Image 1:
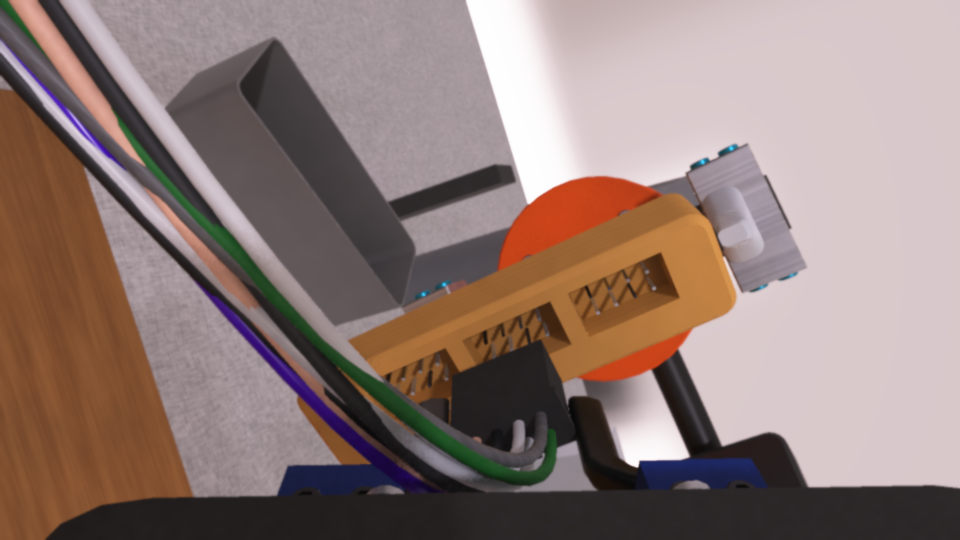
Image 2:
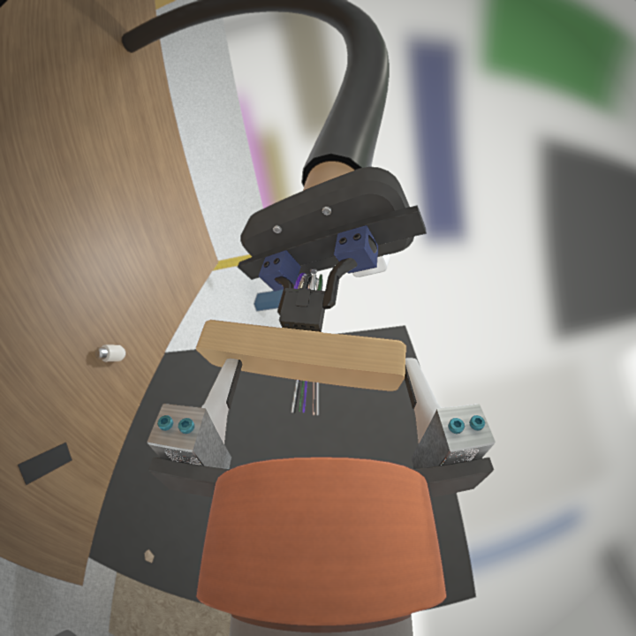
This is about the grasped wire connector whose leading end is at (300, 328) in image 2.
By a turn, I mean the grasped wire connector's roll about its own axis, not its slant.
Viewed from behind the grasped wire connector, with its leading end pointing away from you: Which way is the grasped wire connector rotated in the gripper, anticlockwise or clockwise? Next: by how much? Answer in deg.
anticlockwise, 25.4°

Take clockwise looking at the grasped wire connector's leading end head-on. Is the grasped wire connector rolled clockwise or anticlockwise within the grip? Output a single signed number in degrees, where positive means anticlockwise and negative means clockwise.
-25.4
